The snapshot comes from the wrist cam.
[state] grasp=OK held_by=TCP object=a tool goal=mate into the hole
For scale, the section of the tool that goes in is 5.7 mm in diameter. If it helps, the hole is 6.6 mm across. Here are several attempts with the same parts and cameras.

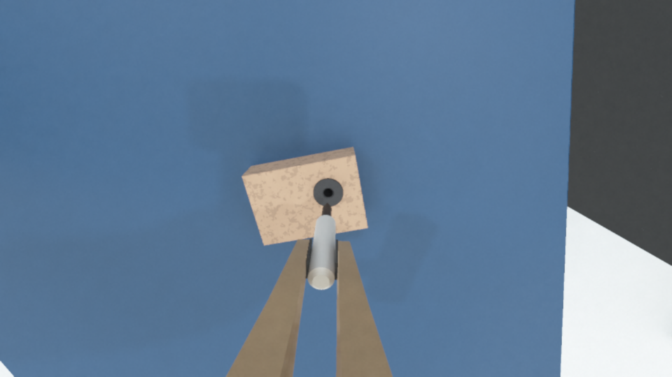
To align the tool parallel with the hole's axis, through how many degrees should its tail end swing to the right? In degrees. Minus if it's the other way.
0
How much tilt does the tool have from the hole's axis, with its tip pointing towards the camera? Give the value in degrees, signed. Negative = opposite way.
0
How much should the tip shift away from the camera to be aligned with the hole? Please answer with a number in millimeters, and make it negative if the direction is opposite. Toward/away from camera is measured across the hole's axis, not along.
-0.2
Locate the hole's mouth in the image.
(328, 193)
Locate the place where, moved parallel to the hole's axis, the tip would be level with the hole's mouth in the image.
(328, 193)
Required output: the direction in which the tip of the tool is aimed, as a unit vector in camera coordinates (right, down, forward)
[0.01, -0.35, 0.94]

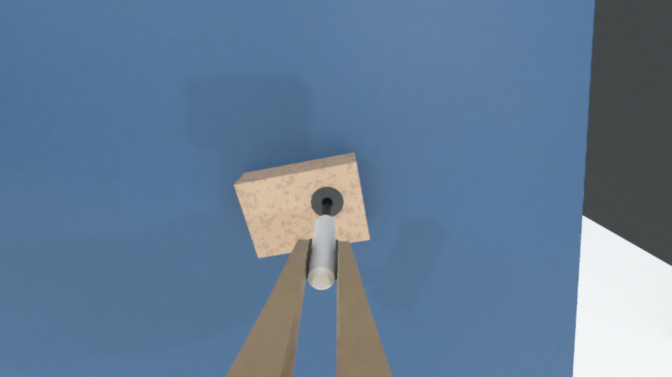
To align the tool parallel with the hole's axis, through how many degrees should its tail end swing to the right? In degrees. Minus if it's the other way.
0
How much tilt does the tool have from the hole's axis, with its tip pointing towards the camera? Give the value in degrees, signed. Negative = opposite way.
0
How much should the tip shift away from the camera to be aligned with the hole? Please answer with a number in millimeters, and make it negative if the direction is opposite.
0.0
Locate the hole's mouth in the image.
(327, 203)
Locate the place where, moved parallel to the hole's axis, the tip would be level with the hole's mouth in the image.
(327, 203)
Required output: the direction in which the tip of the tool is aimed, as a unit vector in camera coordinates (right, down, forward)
[0.00, -0.36, 0.93]

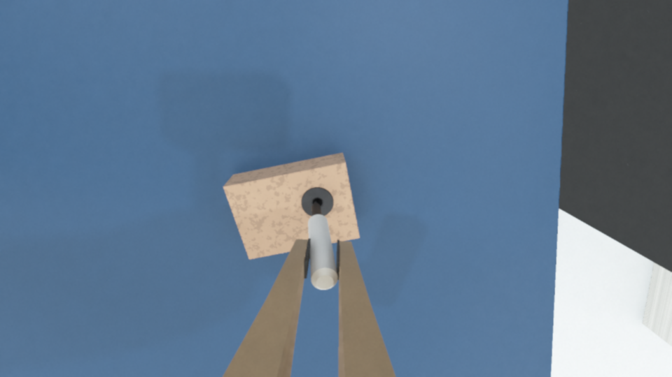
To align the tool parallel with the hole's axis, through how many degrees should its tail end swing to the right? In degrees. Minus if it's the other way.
-3
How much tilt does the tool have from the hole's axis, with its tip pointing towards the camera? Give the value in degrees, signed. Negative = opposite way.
0
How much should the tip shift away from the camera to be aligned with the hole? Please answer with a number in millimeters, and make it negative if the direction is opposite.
2.0
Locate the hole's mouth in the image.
(317, 203)
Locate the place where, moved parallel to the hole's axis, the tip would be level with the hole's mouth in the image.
(315, 200)
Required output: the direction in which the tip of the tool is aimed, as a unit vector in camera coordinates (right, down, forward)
[-0.11, -0.37, 0.92]

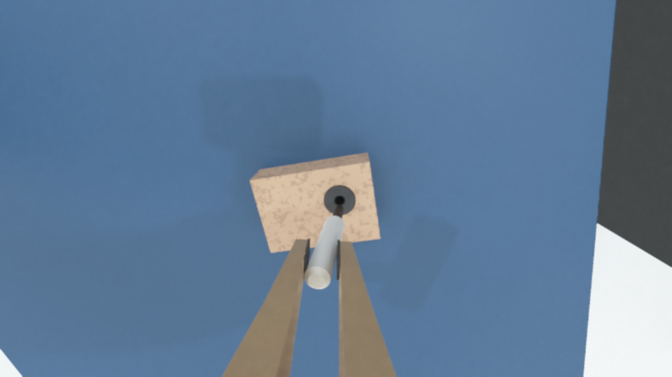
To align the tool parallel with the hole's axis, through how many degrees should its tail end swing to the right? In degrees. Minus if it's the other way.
6
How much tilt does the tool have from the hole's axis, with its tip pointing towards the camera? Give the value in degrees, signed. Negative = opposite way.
0
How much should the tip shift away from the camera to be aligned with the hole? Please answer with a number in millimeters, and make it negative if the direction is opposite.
-0.2
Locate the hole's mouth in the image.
(339, 201)
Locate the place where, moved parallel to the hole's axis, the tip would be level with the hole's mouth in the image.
(341, 201)
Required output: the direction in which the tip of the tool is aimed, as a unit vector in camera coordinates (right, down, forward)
[0.14, -0.34, 0.93]

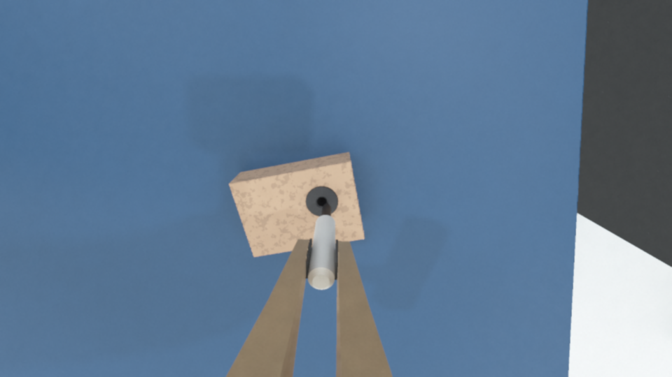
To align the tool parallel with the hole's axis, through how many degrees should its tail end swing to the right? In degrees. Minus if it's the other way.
0
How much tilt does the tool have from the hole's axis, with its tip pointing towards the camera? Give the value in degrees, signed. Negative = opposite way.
0
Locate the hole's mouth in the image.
(321, 202)
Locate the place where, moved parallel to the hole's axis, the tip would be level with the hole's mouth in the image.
(327, 202)
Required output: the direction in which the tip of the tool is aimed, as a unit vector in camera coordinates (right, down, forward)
[0.00, -0.36, 0.93]

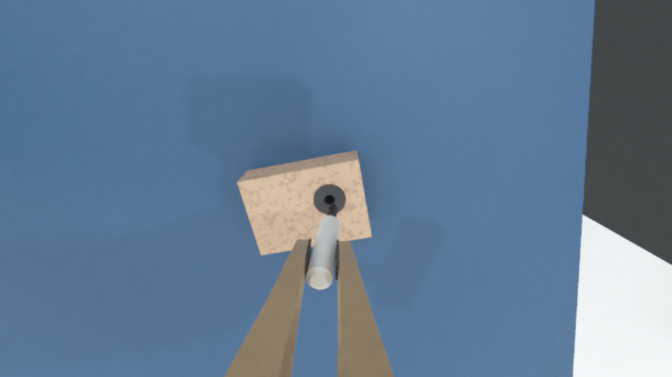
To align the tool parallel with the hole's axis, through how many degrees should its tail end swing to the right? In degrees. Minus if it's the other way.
4
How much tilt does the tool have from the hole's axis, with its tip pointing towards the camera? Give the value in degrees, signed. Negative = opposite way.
0
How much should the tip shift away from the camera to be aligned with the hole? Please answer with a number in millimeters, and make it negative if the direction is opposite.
-1.3
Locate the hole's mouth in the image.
(329, 200)
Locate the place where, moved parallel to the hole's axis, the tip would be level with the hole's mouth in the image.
(334, 202)
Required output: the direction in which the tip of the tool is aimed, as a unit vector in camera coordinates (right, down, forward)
[0.07, -0.35, 0.94]

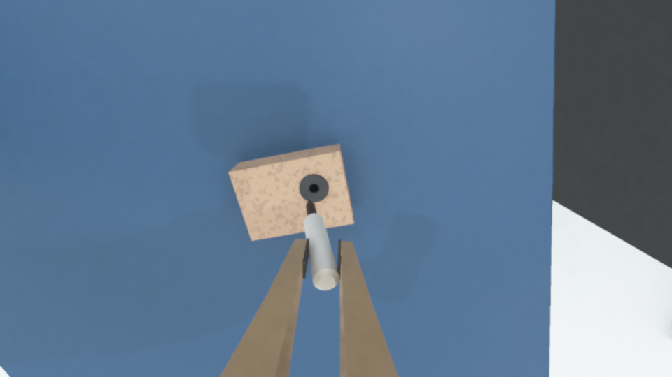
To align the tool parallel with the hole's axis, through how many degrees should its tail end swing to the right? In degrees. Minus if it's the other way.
-10
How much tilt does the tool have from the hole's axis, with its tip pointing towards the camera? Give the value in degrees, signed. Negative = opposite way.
0
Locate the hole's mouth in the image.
(313, 188)
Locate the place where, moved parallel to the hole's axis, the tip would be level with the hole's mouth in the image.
(311, 188)
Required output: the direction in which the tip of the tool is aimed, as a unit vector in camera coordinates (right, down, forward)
[-0.17, -0.39, 0.91]
